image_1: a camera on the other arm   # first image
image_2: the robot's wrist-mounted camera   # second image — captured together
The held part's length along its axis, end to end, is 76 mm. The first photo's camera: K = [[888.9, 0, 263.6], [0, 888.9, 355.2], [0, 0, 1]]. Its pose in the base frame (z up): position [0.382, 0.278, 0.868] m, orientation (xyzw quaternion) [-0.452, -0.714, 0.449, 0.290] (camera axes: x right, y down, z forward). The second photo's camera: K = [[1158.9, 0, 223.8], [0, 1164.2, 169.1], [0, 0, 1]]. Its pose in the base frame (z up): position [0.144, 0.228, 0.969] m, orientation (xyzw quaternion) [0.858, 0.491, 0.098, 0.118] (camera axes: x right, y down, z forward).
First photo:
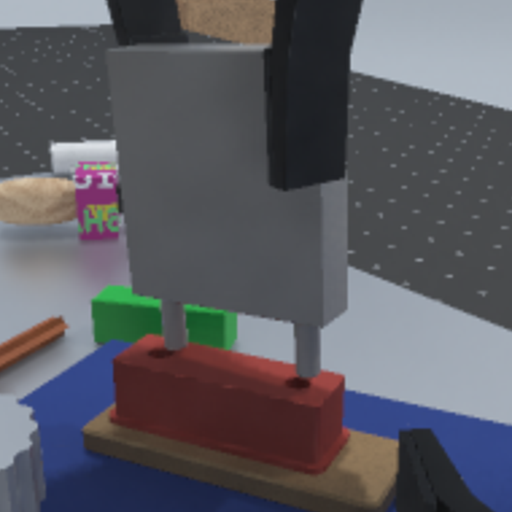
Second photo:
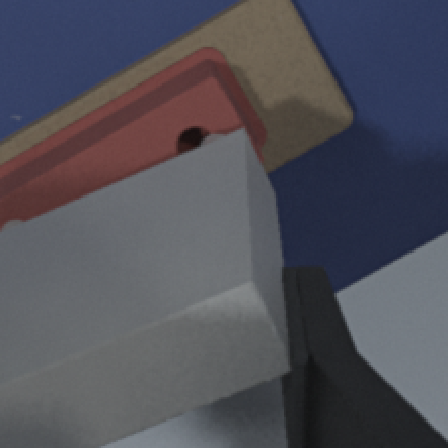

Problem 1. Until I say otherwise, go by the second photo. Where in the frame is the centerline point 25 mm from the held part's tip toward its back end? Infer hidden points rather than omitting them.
(102, 246)
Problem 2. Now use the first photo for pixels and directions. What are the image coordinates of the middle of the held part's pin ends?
(239, 359)
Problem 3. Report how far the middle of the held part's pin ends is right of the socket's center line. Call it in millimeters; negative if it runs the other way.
3.3
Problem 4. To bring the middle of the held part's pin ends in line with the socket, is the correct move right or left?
left
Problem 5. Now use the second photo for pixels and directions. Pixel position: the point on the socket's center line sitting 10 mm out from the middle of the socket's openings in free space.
(98, 217)
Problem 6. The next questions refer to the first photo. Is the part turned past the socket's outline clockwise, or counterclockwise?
clockwise
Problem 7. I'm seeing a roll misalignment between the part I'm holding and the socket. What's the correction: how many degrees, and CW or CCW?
6° CCW
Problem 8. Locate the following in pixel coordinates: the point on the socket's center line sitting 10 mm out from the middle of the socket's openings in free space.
(226, 331)
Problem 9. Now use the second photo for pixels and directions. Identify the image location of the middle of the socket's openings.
(101, 199)
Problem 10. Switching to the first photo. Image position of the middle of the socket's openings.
(226, 366)
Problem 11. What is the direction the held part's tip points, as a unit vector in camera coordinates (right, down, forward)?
[0.04, 0.91, 0.40]
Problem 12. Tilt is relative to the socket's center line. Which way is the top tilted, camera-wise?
Away from the camera.
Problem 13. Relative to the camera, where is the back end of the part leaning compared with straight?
Away from the camera
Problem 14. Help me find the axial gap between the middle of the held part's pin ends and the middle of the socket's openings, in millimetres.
2.5
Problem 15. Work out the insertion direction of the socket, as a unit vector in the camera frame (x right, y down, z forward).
[-0.01, 0.90, 0.43]
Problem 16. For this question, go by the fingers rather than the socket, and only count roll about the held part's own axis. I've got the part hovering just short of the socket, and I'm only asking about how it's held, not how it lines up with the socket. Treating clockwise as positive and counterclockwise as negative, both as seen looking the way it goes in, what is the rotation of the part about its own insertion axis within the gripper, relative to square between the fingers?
-24°
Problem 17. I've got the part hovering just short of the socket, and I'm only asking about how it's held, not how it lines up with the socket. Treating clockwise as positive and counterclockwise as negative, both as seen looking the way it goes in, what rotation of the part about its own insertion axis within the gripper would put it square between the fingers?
24°
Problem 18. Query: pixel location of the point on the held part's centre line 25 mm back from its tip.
(233, 266)
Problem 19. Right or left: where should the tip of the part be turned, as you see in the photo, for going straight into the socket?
left
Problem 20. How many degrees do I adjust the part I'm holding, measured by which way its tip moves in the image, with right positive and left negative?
-3°
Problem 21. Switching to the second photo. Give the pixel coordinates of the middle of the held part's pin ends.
(116, 192)
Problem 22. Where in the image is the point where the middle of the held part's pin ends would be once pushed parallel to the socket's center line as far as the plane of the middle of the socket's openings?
(116, 188)
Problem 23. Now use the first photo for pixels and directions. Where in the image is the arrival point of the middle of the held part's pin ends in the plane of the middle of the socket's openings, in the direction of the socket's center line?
(239, 368)
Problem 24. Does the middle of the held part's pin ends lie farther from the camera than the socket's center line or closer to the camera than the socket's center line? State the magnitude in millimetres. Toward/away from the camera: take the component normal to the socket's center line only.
1.2 mm closer
